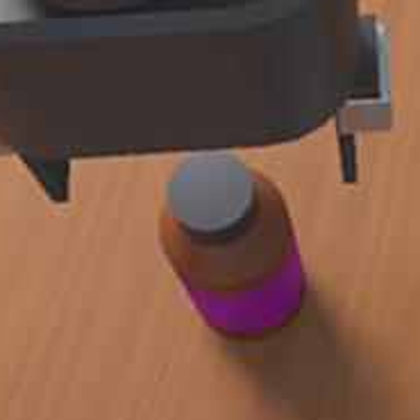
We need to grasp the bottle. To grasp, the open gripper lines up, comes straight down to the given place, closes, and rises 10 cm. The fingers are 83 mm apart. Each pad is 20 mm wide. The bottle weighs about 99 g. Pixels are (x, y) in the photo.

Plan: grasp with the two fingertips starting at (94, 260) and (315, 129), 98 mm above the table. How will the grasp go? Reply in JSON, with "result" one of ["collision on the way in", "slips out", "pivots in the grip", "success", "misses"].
{"result": "success"}
